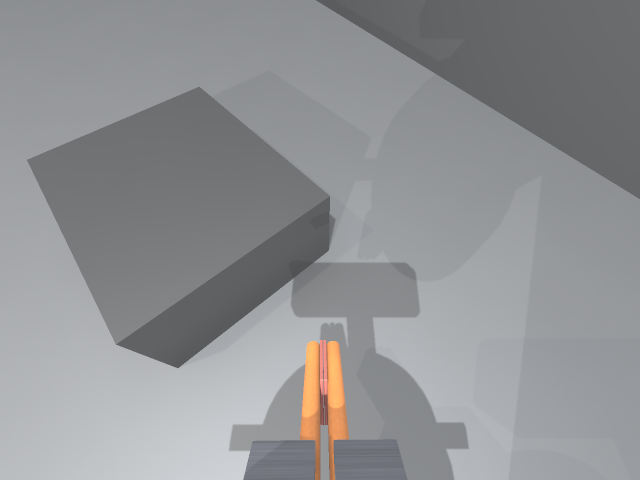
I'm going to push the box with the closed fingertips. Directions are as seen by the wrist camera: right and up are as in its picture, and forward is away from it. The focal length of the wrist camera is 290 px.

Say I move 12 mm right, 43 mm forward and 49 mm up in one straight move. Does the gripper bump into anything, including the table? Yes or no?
No

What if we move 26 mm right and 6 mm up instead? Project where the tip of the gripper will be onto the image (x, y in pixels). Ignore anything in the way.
(387, 345)

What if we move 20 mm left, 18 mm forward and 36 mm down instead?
(281, 420)
